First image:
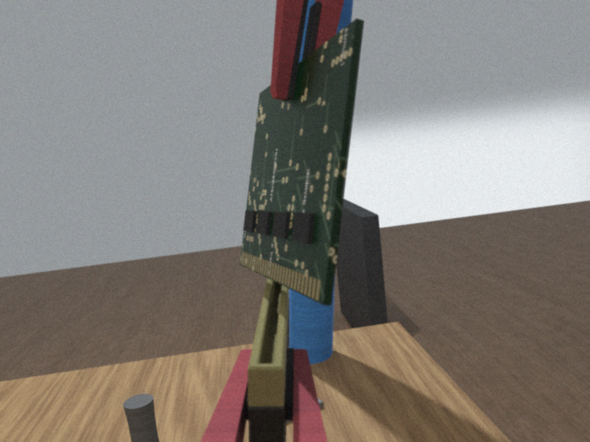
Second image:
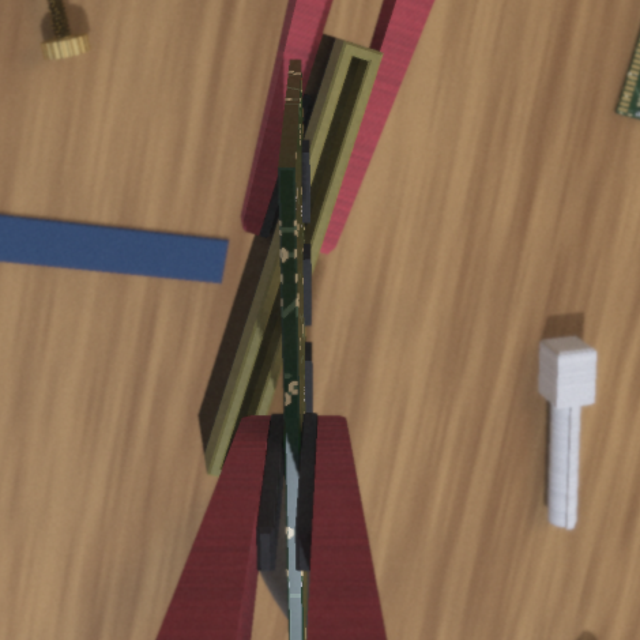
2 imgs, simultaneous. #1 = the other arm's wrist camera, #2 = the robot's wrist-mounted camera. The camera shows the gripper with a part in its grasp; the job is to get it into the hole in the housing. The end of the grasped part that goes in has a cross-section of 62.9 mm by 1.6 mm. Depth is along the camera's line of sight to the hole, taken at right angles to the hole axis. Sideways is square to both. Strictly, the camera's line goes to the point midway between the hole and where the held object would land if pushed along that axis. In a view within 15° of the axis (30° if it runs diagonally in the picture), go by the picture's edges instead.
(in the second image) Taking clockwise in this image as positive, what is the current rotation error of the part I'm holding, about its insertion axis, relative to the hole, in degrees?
-19°

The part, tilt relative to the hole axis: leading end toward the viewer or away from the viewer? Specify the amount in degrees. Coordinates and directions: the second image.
2 degrees toward

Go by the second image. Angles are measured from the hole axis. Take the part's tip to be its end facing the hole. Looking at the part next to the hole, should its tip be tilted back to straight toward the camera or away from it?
Its tip should be tilted back away from the camera.

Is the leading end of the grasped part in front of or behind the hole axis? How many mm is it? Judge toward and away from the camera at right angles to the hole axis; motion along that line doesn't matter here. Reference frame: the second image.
0 mm

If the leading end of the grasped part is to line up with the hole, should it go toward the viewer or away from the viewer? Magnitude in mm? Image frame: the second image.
0 mm

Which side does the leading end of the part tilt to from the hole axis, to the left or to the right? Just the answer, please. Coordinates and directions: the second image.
right

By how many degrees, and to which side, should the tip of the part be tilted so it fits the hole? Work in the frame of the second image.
11° to the left

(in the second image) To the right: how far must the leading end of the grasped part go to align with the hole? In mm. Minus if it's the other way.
0
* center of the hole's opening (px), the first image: [274, 303]
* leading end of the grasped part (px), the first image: [274, 280]
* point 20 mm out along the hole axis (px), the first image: [273, 218]
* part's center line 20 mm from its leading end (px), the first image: [284, 194]
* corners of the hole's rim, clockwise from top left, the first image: [274, 269], [283, 269], [273, 362], [258, 362]
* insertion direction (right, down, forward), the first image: [0.00, 0.99, 0.16]
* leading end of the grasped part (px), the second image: [299, 278]
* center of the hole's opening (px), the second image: [294, 268]
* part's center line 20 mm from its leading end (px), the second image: [297, 340]
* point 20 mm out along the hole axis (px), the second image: [316, 308]
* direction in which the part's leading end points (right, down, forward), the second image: [-0.02, -0.29, 0.96]
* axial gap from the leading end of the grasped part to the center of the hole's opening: 6 mm
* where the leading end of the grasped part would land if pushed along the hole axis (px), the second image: [293, 268]
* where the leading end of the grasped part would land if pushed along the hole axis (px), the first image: [274, 303]

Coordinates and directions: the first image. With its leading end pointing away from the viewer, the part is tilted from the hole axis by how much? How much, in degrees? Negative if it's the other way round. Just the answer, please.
-9

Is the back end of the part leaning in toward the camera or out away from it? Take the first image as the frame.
away
